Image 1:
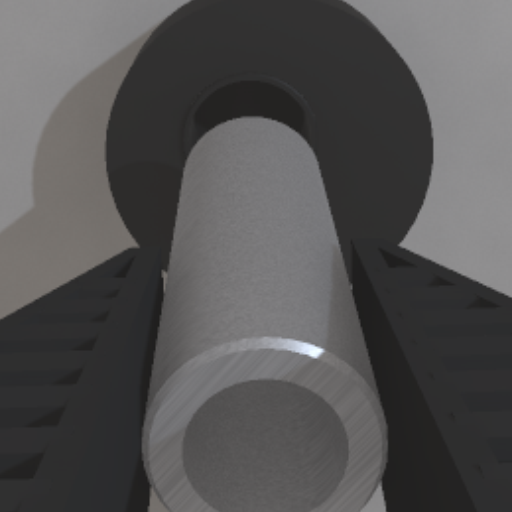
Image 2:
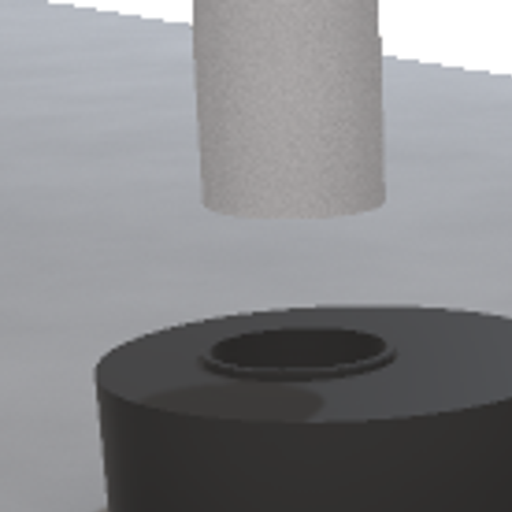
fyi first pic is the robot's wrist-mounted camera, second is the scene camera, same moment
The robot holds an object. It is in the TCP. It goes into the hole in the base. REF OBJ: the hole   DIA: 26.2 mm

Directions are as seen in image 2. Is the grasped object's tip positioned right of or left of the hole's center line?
Right

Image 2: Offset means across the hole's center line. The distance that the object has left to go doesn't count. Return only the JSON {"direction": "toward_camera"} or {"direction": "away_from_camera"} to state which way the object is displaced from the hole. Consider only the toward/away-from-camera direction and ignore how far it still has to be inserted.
{"direction": "toward_camera"}

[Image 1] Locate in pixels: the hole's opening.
[250, 140]

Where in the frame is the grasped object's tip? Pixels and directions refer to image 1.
[251, 182]

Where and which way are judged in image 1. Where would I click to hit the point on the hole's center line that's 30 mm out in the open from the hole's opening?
[252, 194]

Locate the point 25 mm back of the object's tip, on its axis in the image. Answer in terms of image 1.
[254, 244]

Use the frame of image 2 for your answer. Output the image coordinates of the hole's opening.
[298, 348]

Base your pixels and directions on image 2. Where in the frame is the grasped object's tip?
[294, 201]

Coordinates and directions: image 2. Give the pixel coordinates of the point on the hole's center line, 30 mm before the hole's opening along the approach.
[285, 135]

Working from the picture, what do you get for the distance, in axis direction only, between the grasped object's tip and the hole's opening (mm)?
21.1

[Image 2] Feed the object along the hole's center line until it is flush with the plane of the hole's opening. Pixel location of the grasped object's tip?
[303, 349]

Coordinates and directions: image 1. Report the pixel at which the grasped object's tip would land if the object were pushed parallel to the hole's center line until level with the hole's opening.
[250, 145]
